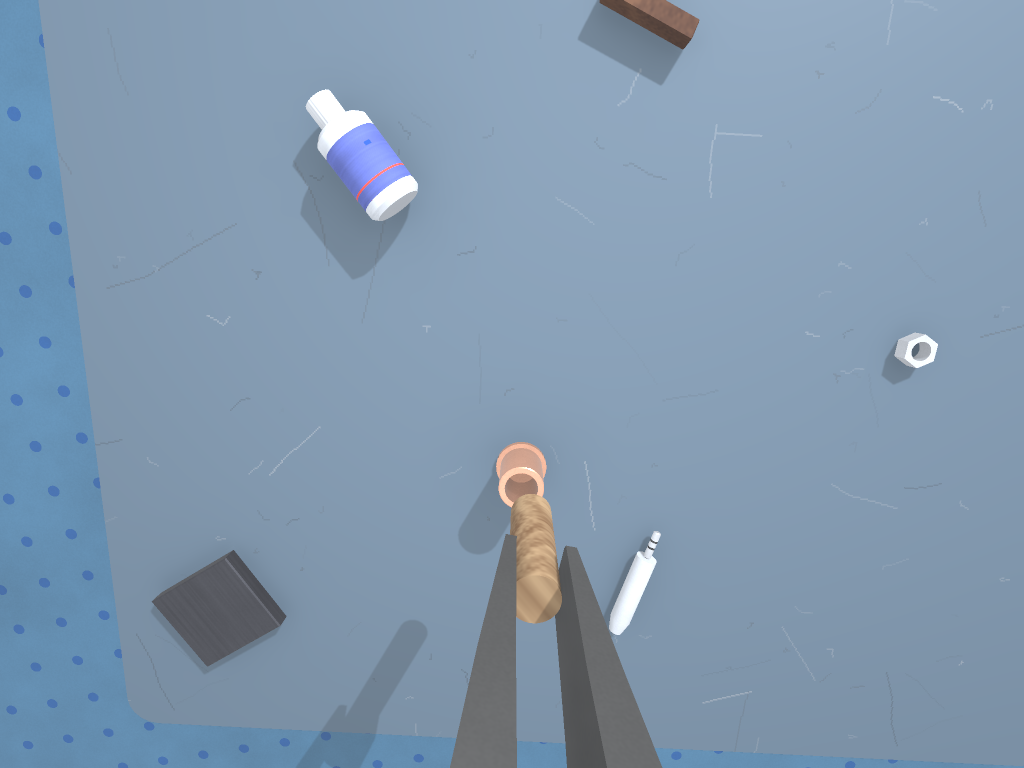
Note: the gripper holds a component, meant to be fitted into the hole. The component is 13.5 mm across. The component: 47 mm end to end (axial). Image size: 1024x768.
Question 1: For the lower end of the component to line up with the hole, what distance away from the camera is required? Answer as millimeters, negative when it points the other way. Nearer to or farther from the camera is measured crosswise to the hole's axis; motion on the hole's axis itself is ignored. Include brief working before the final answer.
Tip at (531, 512), hole at (521, 488)
Gap along the axis ≈ 43.7 mm
Pushed straight in, it lands at (528, 464)
Its miss has a component of 24.2 px closer to the camera
Scale that way ≈ 2.24 px/mm
Offset = 24.2 / 2.24 = 10.8 mm
Final answer: 10.8
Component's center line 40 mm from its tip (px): (534, 582)
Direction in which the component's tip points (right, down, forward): [0.00, -0.22, 0.97]
